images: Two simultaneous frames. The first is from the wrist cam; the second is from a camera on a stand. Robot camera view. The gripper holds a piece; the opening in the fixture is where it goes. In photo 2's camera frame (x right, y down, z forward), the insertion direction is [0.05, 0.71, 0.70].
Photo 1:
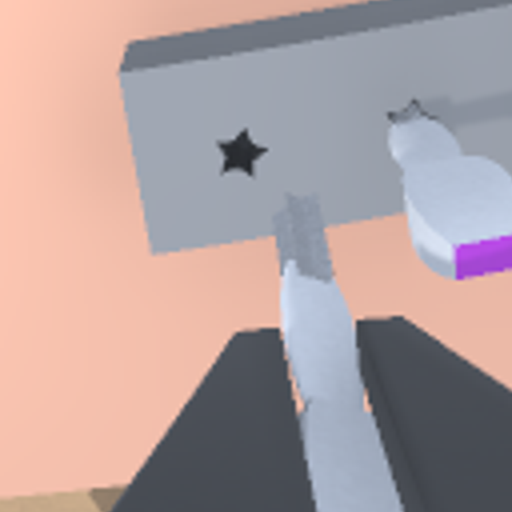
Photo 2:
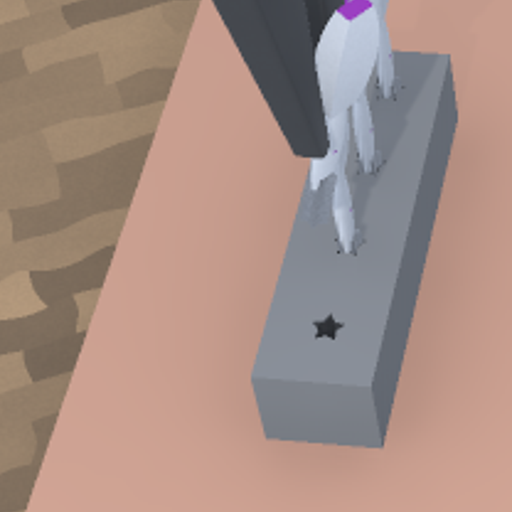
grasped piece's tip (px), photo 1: [298, 210]
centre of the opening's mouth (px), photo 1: [240, 154]
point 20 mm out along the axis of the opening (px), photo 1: [245, 213]
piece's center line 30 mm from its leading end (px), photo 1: [338, 436]
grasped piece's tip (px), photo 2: [314, 218]
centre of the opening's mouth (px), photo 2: [327, 327]
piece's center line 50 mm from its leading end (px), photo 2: [354, 9]
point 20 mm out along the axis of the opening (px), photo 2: [311, 250]
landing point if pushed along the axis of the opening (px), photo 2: [332, 305]
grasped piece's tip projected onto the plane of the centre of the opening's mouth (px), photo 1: [284, 144]

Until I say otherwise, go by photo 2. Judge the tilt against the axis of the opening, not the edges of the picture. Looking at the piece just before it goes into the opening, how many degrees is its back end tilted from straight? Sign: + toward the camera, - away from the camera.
+5°

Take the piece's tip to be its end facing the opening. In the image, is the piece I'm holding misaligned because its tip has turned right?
No

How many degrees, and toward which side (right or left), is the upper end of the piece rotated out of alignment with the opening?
13° to the right

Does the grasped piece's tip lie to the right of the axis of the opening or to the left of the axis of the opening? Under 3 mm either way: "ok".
ok

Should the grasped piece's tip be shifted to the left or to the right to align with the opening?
left

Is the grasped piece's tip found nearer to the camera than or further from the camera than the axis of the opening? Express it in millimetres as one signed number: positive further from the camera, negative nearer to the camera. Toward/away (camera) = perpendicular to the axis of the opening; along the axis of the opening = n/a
4.3

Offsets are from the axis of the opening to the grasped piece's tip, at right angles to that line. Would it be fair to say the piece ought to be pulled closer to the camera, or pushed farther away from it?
pulled
